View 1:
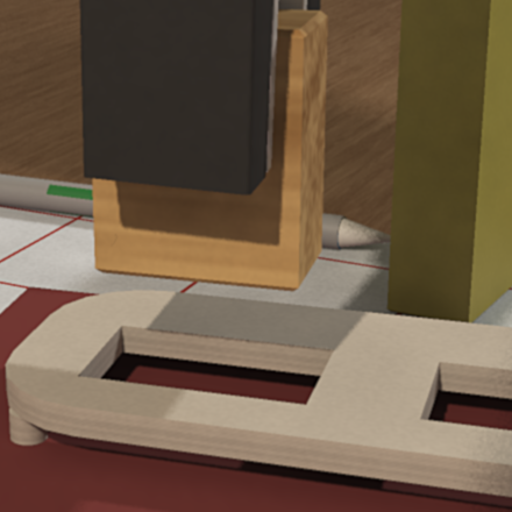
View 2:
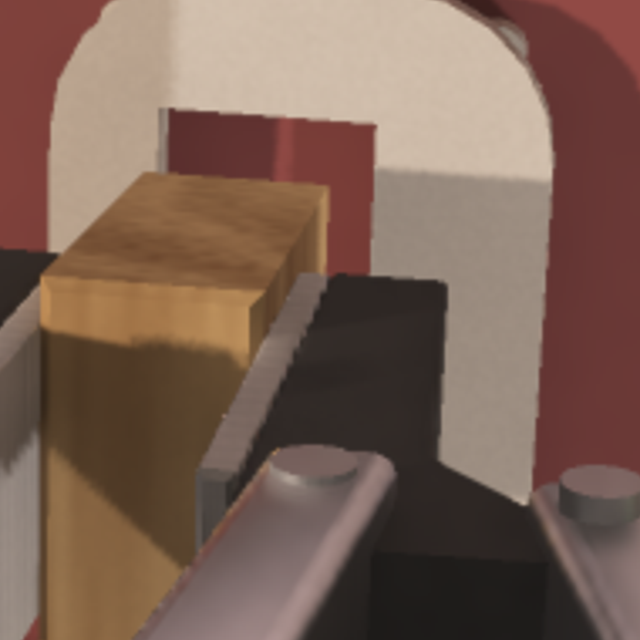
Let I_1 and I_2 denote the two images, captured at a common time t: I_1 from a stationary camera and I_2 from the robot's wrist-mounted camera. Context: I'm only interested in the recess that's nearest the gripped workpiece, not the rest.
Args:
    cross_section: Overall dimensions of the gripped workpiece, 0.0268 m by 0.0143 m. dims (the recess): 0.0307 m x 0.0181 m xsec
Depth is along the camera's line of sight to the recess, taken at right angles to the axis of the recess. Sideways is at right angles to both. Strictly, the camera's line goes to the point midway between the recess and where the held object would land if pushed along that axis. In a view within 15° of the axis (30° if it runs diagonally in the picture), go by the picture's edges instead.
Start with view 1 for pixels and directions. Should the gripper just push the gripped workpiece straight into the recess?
Yes. It's lined up and straight, so guide it straight in.
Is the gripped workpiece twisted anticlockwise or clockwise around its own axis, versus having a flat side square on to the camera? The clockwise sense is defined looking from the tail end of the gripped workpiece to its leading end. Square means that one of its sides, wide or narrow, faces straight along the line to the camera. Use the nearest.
clockwise
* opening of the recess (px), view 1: (208,362)
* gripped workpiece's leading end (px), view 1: (209,265)
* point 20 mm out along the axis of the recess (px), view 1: (208,221)
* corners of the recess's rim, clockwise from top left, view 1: (121,325), (334,349), (306,404), (77,376)
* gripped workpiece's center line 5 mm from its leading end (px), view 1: (209,229)
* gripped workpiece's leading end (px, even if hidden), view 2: (233,341)
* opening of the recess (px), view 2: (261,292)
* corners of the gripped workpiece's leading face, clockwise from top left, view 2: (156,180), (319,192), (307,495), (149,484)
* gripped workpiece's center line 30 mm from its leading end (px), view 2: (155,470)
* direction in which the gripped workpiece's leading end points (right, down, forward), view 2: [-0.02, -0.26, 0.96]
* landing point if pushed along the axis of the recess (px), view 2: (261,293)
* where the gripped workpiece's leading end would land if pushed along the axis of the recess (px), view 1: (209,362)
